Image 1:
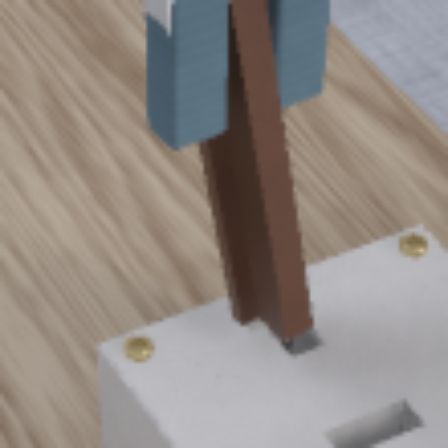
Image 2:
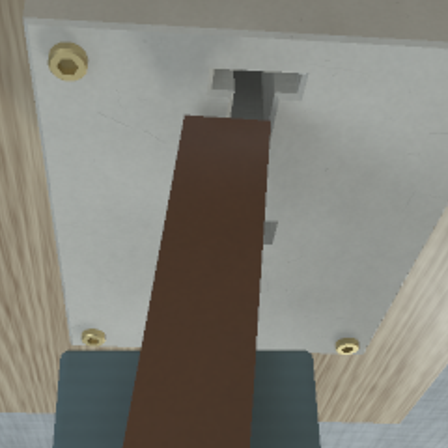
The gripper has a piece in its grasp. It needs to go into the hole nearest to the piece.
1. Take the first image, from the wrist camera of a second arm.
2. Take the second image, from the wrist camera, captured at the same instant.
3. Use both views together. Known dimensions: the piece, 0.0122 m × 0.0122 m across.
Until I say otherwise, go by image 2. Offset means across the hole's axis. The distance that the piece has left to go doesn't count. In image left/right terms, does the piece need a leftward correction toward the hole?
No
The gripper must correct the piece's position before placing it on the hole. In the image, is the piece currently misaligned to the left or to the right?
To the left
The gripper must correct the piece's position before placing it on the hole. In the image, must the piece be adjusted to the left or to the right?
To the right
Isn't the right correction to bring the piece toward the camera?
Yes
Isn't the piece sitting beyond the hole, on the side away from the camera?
Yes
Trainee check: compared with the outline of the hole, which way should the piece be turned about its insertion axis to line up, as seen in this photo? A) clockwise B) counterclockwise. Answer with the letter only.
A
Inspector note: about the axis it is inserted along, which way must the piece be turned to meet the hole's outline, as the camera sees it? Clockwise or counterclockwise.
clockwise
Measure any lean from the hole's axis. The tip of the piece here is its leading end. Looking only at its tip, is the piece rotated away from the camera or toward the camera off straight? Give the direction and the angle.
Away from the camera, 11°
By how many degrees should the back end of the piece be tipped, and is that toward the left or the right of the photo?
5°, toward the right.
